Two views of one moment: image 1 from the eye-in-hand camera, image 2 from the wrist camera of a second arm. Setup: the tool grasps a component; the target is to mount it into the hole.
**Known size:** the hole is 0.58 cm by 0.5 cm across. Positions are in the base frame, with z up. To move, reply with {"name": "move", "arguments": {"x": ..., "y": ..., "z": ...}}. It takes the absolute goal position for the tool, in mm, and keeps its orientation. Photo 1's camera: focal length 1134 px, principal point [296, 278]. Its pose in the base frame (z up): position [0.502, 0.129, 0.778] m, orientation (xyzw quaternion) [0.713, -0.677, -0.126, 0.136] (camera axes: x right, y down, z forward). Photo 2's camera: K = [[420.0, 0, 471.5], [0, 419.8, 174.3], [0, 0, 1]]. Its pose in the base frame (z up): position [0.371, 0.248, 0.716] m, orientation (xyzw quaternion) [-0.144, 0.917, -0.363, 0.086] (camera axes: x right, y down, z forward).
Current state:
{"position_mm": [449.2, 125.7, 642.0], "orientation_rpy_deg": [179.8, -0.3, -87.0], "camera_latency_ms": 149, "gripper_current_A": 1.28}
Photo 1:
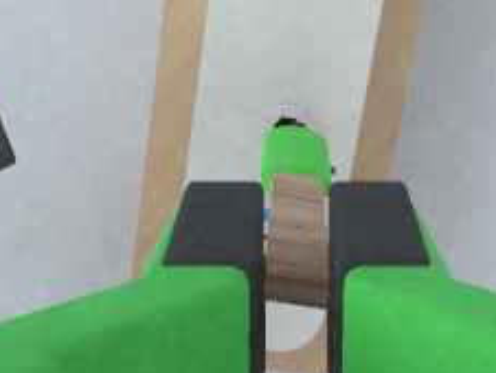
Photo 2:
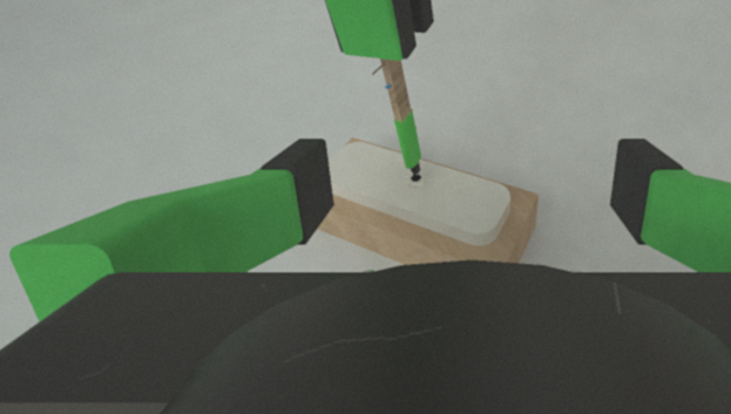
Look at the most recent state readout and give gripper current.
1.28 A

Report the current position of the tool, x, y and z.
[449.2, 125.7, 642.0]

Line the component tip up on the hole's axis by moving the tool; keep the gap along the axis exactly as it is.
{"name": "move", "arguments": {"x": 448.8, "y": 127.4, "z": 642.0}}
